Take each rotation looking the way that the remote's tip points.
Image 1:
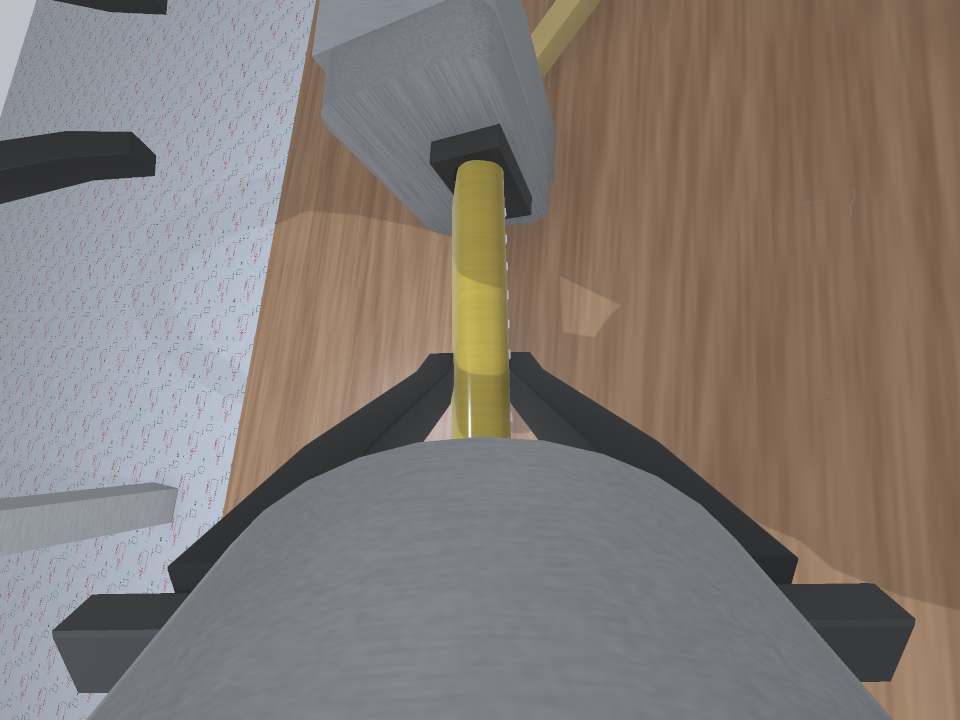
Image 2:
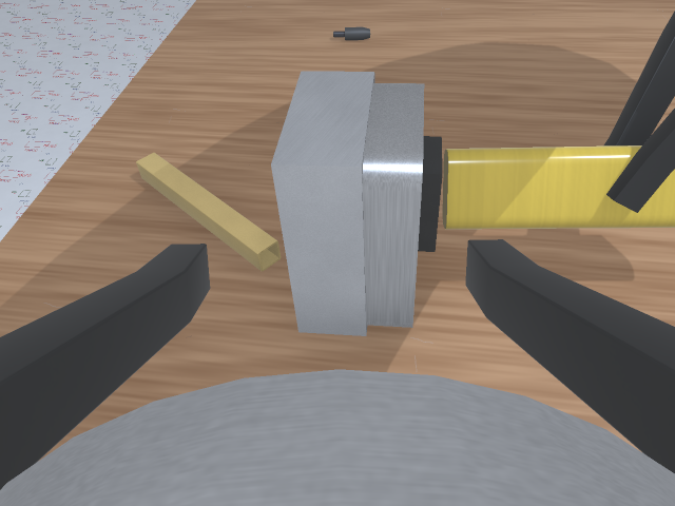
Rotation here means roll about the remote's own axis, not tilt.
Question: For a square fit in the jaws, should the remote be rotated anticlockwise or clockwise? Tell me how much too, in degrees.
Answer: anticlockwise, 9°

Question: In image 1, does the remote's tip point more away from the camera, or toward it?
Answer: away
